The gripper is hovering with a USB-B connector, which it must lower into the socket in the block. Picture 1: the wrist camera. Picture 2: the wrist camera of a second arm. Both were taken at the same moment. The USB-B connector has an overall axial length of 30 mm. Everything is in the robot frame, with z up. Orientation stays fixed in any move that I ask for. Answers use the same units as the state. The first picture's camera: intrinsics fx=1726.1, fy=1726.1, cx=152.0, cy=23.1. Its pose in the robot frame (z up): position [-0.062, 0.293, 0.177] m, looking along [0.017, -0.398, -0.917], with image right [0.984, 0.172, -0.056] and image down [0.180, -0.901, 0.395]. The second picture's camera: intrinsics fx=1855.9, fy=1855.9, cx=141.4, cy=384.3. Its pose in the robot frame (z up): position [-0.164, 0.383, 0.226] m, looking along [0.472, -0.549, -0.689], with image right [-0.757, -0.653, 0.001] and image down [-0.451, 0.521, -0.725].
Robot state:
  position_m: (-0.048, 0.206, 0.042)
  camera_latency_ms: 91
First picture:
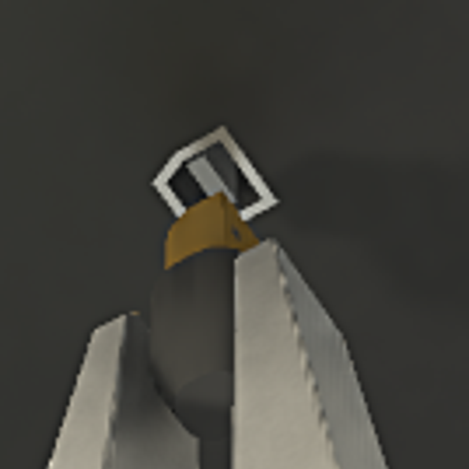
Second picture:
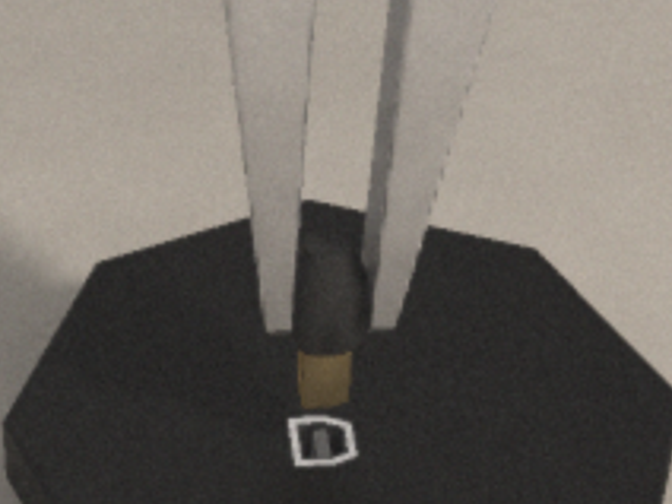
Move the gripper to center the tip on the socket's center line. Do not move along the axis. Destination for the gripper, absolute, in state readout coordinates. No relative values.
(-0.048, 0.205, 0.042)
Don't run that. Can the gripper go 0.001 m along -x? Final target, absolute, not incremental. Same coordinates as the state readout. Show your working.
Now at (-0.048, 0.206, 0.042)
Move by (-0.001, 0.000, 0.000)
x: -0.048 - 0.001 = -0.049
y: 0.206 + 0.000 = 0.206
z: 0.042 + 0.000 = 0.042
Answer: (-0.049, 0.206, 0.042)
